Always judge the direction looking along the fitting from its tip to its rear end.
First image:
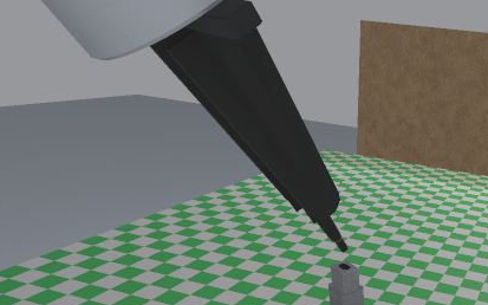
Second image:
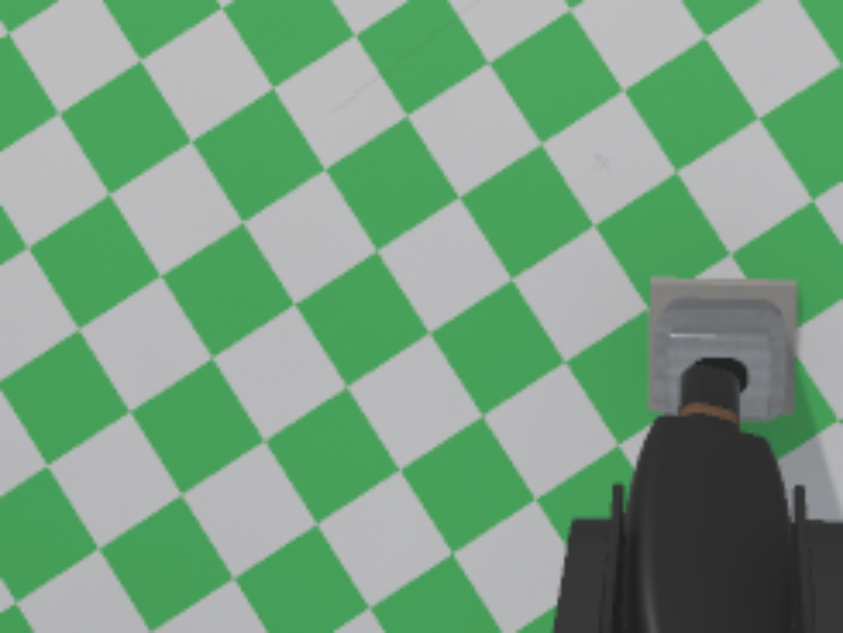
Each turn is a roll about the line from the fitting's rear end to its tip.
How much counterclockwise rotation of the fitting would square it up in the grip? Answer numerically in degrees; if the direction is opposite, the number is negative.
-16.4
